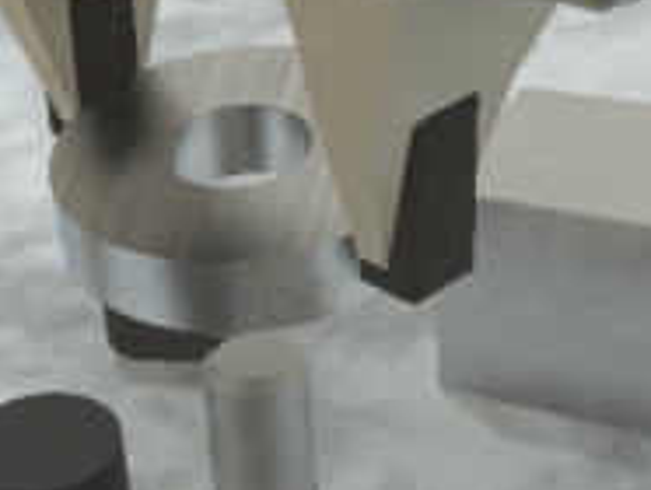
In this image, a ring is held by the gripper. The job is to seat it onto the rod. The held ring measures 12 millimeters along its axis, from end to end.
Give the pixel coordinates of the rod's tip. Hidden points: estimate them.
(253, 355)
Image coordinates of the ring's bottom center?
(246, 214)
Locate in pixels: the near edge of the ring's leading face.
(258, 333)
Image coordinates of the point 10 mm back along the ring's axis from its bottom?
(239, 154)
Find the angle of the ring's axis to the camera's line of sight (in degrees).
54°
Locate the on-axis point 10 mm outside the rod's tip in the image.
(248, 297)
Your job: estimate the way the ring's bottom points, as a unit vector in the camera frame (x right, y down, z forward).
[0.17, 0.80, 0.57]
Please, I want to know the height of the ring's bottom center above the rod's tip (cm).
2.42 cm
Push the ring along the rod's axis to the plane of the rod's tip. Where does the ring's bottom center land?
(259, 359)
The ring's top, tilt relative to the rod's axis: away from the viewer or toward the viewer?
Toward
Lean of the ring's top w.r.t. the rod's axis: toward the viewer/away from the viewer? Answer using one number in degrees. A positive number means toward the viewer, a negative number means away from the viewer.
7
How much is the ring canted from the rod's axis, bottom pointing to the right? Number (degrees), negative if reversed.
1
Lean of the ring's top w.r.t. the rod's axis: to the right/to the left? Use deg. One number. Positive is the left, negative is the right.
1
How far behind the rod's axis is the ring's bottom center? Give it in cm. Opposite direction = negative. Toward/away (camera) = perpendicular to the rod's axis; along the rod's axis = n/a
-0.11
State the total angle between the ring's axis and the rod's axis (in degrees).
7°
